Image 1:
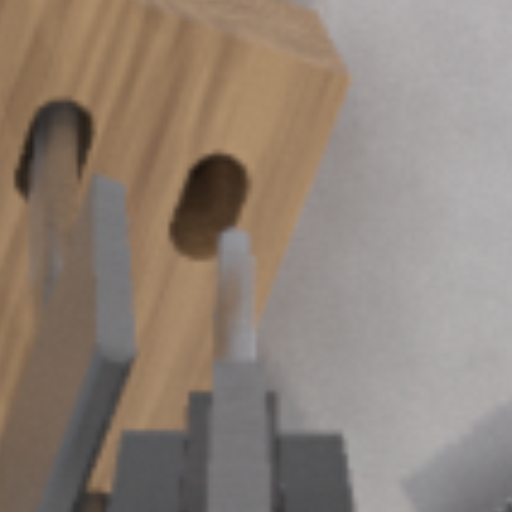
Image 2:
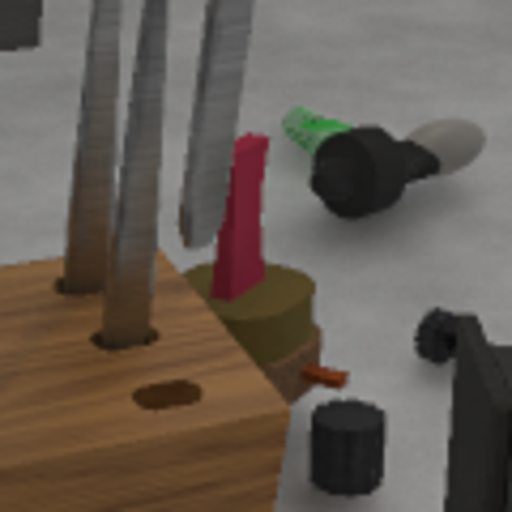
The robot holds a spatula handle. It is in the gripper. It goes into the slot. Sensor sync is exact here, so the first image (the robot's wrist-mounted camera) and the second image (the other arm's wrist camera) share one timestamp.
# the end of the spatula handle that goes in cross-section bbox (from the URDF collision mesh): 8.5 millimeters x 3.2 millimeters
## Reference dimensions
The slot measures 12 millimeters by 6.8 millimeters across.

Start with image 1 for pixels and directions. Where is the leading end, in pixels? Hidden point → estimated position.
(233, 265)

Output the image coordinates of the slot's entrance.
(209, 207)

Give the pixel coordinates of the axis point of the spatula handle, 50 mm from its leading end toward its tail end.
(232, 403)

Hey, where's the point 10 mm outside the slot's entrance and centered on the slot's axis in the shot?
(214, 234)

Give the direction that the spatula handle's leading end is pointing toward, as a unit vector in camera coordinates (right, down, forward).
[0.00, -0.32, 0.95]

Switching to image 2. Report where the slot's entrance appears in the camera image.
(167, 395)

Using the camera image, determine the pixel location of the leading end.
(197, 245)

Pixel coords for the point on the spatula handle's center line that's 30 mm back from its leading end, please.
(223, 52)

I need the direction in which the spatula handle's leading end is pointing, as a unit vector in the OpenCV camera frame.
[-0.13, 0.86, 0.50]

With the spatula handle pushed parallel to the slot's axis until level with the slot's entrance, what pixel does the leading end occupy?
(180, 392)

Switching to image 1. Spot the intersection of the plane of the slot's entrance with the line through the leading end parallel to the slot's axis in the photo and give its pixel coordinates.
(216, 188)

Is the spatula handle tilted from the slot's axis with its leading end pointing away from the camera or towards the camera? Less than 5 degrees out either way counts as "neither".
away

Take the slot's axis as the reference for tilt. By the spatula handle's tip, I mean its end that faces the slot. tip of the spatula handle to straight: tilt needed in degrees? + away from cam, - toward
-6°

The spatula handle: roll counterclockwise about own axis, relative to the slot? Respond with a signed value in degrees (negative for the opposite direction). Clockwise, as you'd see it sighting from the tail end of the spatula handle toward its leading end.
18

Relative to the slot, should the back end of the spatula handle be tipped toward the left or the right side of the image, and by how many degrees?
Toward the right side, 3 degrees

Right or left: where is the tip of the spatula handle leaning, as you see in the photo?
right

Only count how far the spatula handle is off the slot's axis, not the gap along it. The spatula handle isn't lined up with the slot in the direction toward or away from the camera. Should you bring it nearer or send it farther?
Farther

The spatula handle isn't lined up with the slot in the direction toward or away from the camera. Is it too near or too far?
Too near

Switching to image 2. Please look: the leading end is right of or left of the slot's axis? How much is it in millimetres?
right, 1.9 mm

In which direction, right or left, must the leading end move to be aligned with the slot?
left
